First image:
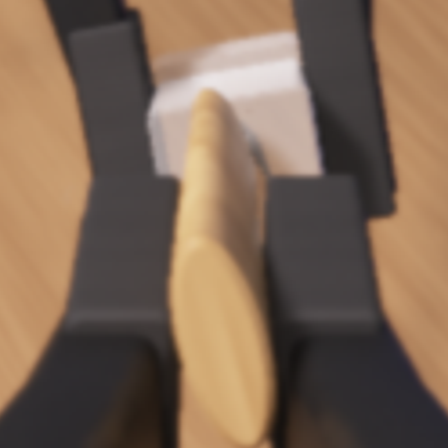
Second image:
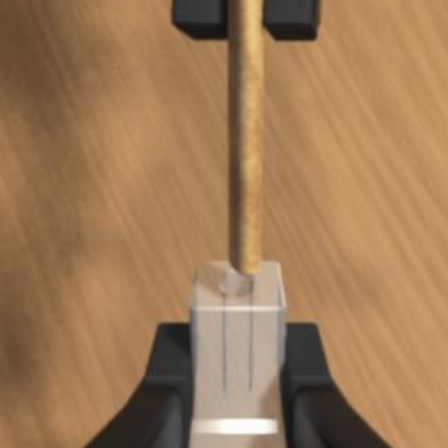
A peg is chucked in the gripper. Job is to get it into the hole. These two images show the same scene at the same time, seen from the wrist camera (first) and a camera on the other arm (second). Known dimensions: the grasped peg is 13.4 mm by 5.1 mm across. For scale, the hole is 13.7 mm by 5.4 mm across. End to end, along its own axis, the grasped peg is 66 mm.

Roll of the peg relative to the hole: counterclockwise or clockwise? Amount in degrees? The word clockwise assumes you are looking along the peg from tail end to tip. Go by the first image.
5° counterclockwise
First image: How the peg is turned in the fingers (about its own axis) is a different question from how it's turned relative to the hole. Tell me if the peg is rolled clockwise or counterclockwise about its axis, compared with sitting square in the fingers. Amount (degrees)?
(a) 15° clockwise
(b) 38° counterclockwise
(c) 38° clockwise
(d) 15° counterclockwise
d
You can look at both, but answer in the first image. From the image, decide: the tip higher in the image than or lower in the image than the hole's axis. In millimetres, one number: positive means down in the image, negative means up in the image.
-7
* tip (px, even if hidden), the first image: (223,156)
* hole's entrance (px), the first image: (248,221)
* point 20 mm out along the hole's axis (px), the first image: (251,268)
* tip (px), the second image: (244,263)
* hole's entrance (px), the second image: (237,282)
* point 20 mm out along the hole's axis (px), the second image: (237,168)
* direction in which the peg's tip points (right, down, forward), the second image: [0.00, 0.93, 0.37]
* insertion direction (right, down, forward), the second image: [0.00, 0.93, 0.37]
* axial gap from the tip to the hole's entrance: 6 mm
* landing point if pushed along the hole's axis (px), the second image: (244,297)
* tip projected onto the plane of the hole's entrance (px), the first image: (223,145)
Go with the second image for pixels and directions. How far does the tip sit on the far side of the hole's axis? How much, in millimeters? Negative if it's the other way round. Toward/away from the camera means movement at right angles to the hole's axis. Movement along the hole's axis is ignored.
-8
